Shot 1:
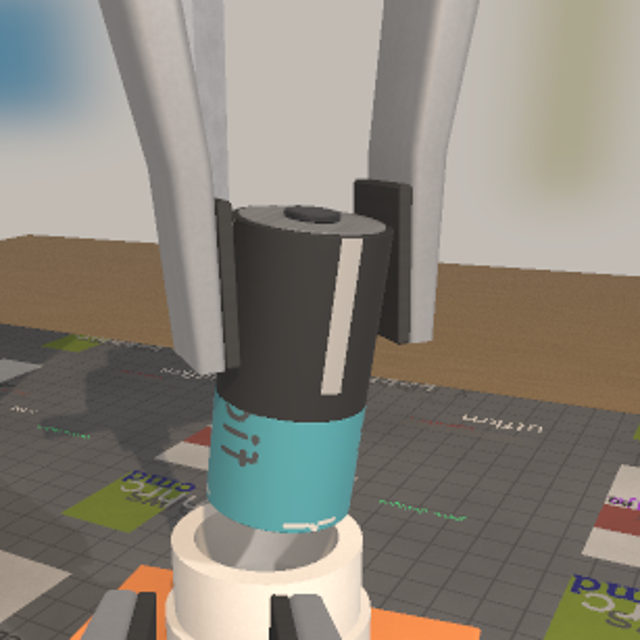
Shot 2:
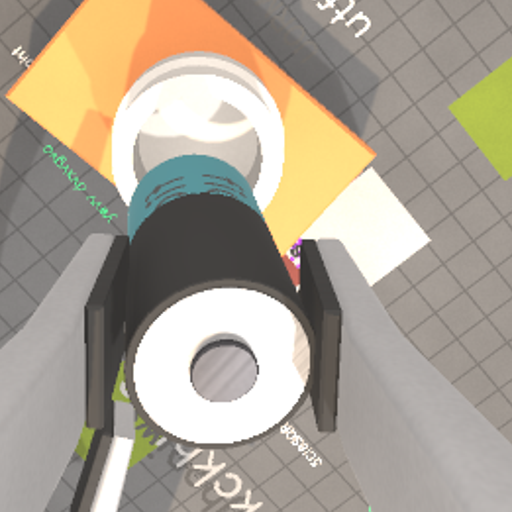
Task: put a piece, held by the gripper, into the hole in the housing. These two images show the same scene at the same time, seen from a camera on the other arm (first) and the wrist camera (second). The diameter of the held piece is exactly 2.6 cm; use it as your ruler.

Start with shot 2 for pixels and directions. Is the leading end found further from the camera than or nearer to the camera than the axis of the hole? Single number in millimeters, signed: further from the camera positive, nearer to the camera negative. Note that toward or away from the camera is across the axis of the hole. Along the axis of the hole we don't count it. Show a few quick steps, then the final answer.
Shot 2: leading end at (192, 214), hole at (197, 159)
Shot 1: leading end at (277, 498), hole at (266, 534)
Let g be the gap along the axis, d the offset away from shot 2's camera, and s the offset to the right in shot 2
s ≈ -0.5 mm
In shot 2 it looks 11.2 mm out along the axis: 0.26 g + 0.97 d + 0.01 s = 11.2
In shot 1 it looks 6.5 mm out along the axis: 0.88 g - 0.45 d + 0.15 s = 6.5
Solving: g = 11.8 mm, d = 8.4 mm
So: 8.4
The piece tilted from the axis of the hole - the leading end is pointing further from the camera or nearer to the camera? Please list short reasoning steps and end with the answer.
If it were straight, the piece would be seen about 19° from end-on
It's seen about 24° from end-on
Its rear end leans 24 - 19 = 5° further from the camera, so its leading end points nearer to the camera
So: Nearer
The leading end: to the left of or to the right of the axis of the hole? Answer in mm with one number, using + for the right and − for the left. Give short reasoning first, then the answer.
Leading end at (192, 214), hole at (197, 159)
Gap along the axis ≈ 11.8 mm
Pushed straight in, it lands at (193, 196)
Its miss has a component of 2.5 px to the left
Scale that way ≈ 4.6 px/mm
Offset = 2.5 / 4.6 = 0.5 mm
So: -0.5
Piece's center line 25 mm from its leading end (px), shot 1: (293, 367)
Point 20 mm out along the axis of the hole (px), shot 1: (264, 439)
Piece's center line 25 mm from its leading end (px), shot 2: (204, 275)
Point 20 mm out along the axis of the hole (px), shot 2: (196, 186)
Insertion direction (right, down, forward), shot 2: [-0.03, -0.18, 0.98]
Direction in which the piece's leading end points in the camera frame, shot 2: [-0.13, -0.25, 0.96]
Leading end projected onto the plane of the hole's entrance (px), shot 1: (278, 555)
